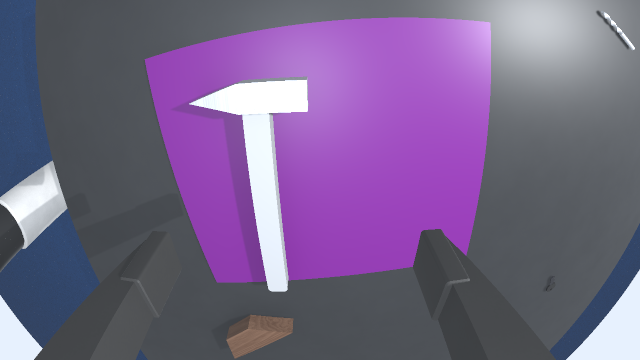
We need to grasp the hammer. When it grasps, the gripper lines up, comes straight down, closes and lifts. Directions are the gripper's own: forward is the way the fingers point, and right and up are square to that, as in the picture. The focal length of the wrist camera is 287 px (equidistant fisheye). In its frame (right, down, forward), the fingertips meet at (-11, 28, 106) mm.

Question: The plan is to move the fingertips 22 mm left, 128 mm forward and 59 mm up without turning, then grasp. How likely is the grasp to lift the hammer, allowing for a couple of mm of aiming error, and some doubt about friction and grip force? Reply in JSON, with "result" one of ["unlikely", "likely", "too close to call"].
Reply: {"result": "unlikely"}

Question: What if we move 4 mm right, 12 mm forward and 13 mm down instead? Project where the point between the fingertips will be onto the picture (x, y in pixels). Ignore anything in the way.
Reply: (305, 258)

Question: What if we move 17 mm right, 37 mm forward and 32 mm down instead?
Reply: (330, 252)

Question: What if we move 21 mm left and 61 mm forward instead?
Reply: (262, 182)

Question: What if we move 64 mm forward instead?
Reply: (299, 179)

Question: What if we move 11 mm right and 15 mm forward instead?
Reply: (320, 231)

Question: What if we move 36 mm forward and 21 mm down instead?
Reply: (299, 240)

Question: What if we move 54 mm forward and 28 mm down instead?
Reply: (301, 230)

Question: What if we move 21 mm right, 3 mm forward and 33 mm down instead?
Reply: (343, 302)
